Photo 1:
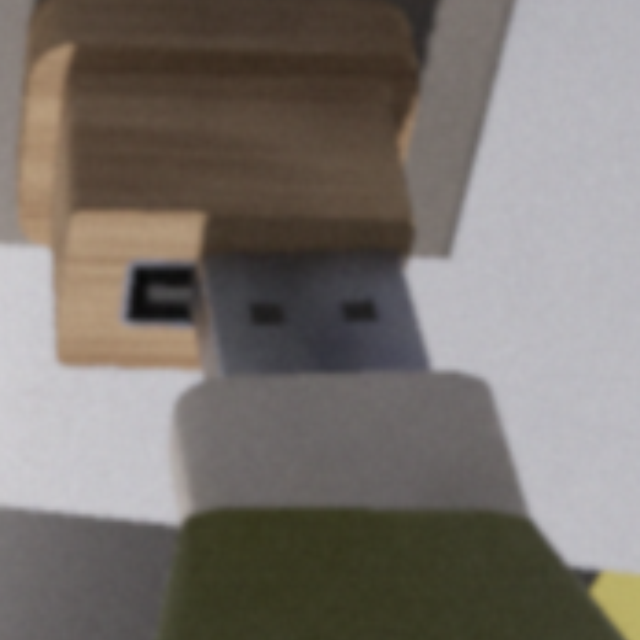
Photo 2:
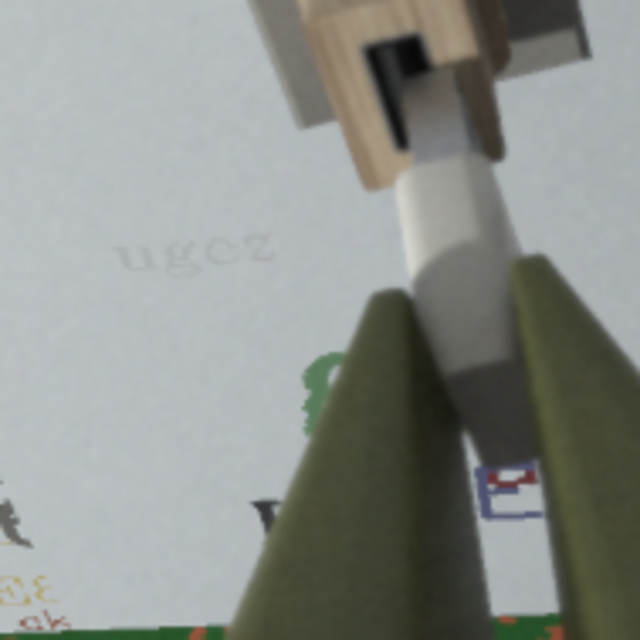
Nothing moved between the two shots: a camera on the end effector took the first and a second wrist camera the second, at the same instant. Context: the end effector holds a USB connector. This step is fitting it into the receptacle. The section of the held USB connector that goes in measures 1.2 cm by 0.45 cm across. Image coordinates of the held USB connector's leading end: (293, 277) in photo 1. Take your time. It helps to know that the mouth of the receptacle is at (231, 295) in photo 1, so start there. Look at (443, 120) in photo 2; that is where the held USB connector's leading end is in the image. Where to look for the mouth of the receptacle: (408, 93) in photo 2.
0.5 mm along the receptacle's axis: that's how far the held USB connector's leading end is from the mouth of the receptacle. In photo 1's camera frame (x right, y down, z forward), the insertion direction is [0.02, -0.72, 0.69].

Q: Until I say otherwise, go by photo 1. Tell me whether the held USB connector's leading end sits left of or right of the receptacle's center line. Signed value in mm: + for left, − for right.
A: -3.8
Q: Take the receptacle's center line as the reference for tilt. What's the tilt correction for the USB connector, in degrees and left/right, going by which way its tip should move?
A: 3.3° right
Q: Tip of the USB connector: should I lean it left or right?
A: Right.
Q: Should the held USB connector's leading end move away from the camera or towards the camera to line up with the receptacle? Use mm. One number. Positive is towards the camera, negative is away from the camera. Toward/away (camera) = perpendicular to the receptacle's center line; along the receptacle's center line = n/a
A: -1.3
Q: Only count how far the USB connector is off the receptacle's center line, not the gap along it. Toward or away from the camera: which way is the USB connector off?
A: Toward the camera
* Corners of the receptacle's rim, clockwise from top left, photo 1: (132, 262), (340, 269), (327, 328), (124, 322)
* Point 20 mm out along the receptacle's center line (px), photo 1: (261, 547)
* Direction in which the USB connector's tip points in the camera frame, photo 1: [-0.04, -0.70, 0.71]
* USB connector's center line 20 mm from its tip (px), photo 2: (478, 305)
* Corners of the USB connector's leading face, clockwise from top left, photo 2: (398, 79), (452, 63), (486, 159), (435, 173)
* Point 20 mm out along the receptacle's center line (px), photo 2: (430, 270)
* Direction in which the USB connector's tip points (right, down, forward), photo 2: [-0.02, -0.75, 0.66]
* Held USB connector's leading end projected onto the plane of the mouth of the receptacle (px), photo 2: (442, 116)
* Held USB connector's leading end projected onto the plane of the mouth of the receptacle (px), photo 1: (292, 271)
